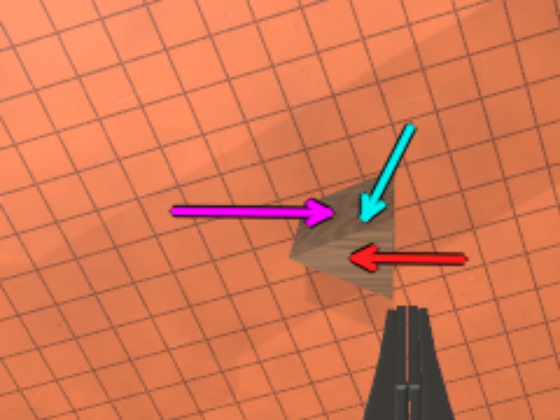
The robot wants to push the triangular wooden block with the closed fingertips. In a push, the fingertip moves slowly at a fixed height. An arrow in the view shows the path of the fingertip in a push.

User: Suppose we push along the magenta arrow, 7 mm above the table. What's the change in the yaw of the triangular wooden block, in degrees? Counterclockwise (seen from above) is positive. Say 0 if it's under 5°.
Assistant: 0
